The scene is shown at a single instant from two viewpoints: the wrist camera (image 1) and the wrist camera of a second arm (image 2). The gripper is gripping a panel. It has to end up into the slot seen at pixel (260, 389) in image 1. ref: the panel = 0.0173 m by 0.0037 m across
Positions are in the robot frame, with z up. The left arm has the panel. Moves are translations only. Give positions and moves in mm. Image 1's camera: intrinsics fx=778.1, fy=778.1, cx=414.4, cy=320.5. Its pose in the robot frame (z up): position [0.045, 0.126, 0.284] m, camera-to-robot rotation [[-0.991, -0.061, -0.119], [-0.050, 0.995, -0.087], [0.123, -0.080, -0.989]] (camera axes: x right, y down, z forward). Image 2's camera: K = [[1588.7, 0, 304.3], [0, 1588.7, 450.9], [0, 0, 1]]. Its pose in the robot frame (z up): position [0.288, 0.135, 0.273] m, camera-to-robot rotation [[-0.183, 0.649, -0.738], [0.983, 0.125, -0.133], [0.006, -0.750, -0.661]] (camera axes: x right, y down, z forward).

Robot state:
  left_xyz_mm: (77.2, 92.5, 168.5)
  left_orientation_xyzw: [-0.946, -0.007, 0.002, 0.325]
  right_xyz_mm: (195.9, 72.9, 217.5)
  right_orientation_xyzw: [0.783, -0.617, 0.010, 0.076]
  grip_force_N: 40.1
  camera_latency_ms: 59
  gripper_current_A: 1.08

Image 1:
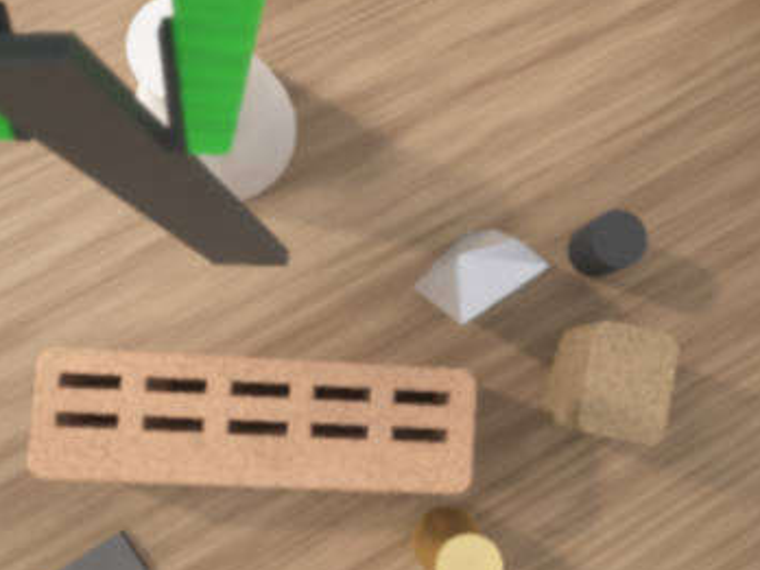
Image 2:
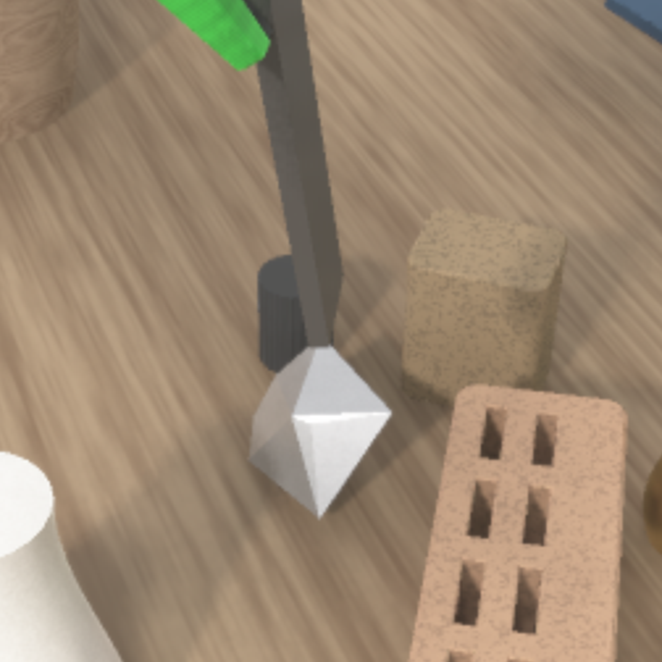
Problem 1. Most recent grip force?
40.1 N
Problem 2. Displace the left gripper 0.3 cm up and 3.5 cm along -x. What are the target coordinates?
(42.2, 92.5, 171.5)
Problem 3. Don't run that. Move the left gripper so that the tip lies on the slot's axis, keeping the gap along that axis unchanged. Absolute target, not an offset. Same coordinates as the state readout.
(78.0, 123.2, 168.5)
